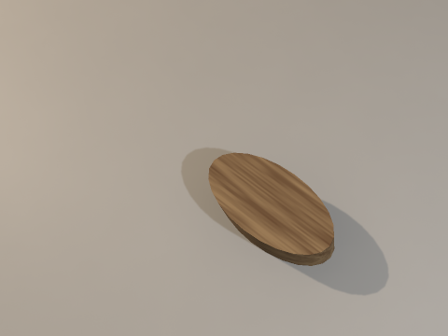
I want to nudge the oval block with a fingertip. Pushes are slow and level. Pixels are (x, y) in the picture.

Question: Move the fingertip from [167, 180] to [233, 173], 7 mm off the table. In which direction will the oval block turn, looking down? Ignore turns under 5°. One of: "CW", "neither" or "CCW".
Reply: CW
